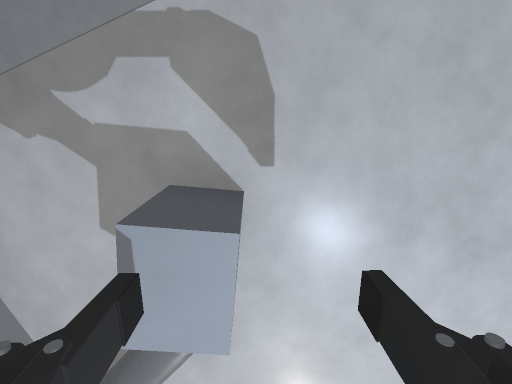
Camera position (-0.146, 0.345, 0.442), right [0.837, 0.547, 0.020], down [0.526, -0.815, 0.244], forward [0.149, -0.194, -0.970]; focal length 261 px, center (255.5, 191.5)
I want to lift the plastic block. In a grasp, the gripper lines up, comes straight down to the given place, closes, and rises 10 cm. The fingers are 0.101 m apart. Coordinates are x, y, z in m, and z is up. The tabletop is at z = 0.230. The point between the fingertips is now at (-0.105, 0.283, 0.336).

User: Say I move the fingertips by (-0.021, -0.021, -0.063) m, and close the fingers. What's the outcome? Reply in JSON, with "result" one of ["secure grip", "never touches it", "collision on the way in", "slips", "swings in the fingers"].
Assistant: {"result": "secure grip"}

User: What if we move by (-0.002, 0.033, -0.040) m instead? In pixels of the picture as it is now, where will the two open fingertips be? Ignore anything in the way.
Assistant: (192, 208) and (364, 207)

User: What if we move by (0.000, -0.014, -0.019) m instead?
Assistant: (143, 290) and (330, 288)

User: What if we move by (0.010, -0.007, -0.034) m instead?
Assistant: (174, 274) and (342, 273)

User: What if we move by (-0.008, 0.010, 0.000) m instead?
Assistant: (136, 269) and (360, 266)
